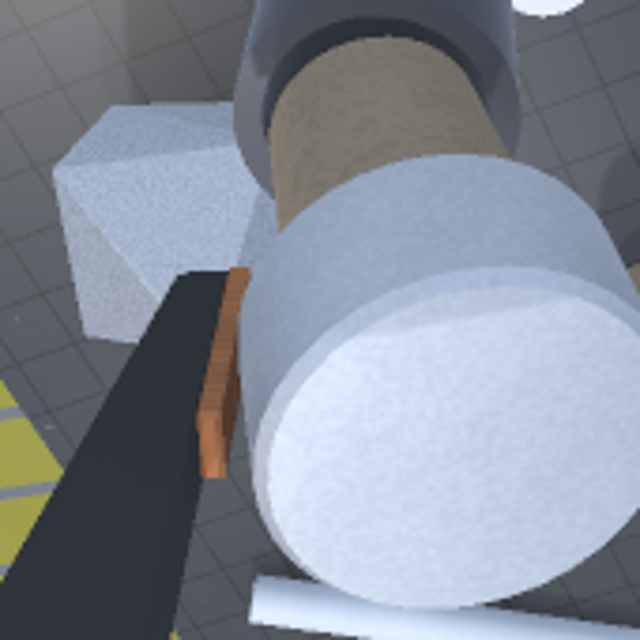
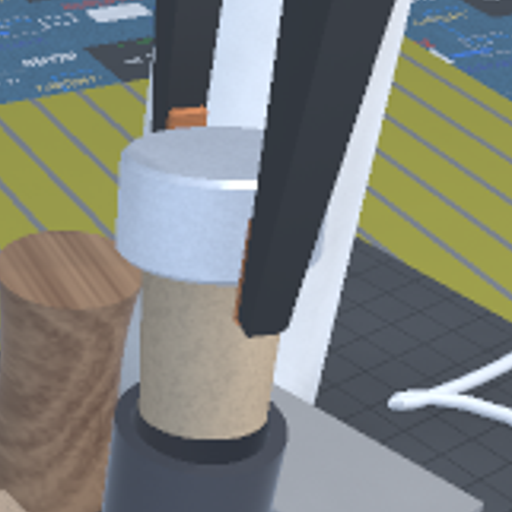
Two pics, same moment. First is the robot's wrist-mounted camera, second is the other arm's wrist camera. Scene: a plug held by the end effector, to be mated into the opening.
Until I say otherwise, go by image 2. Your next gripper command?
Tilt the plug's back end 4.4° to the right and 10.9° toward the viewer, pivoting on its leading end. Then push it straight in.
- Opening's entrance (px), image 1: (376, 118)
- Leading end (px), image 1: (375, 130)
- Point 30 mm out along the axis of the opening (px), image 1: (361, 301)
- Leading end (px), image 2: (202, 411)
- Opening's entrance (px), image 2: (200, 421)
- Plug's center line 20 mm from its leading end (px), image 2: (211, 304)
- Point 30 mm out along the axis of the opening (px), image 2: (226, 276)
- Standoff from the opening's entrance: 2.3 mm
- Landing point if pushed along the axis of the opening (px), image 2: (200, 421)
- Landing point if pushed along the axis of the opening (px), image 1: (377, 118)
